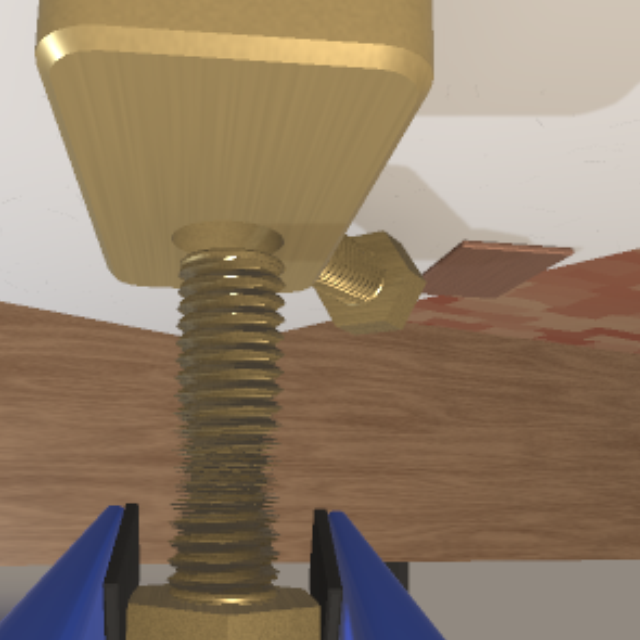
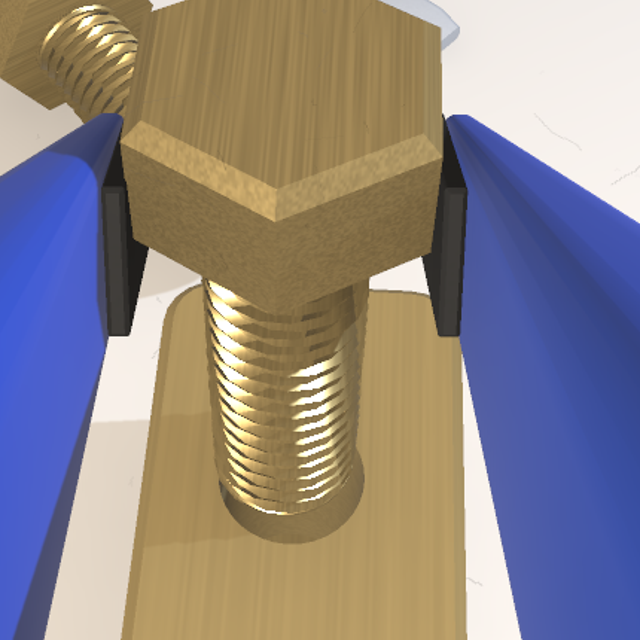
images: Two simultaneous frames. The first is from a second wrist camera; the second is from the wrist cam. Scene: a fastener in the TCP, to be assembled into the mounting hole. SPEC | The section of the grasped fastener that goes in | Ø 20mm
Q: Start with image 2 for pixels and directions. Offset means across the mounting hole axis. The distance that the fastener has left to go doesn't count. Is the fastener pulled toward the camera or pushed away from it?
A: pushed

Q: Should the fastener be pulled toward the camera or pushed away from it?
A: pulled

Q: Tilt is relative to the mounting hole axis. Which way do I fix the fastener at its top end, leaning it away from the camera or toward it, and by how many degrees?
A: Toward the camera, 2°

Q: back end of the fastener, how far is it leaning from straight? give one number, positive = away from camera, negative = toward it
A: +2°

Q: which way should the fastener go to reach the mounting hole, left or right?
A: right

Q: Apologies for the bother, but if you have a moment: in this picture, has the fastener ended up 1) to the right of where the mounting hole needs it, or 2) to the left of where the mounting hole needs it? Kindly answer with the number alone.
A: 2
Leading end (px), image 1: (232, 262)
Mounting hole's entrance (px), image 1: (227, 241)
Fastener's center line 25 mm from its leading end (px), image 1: (228, 398)
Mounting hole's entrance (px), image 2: (291, 475)
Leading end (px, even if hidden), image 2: (284, 455)
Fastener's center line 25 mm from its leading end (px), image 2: (285, 355)
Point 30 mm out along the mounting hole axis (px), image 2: (293, 364)
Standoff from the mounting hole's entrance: 3.6 mm
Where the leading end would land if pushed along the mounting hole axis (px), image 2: (284, 467)
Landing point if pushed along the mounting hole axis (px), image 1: (233, 244)

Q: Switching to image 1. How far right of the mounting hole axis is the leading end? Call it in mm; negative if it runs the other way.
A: 1.0

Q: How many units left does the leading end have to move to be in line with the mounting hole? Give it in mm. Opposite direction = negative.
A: 1.0
